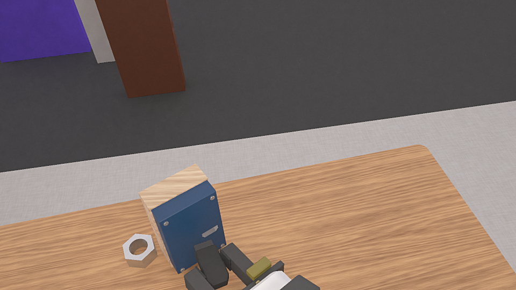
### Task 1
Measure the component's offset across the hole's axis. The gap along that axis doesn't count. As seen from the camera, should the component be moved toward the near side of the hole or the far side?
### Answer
far
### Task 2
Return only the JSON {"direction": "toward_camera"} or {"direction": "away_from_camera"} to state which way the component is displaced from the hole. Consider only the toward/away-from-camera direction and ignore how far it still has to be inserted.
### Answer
{"direction": "toward_camera"}
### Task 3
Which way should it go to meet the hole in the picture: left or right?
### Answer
Right
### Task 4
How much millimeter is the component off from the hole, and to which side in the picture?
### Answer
13.1 mm to the left
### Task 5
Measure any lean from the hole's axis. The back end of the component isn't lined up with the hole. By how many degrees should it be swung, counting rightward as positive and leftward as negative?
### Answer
+10°
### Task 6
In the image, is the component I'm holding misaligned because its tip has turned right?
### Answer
Yes
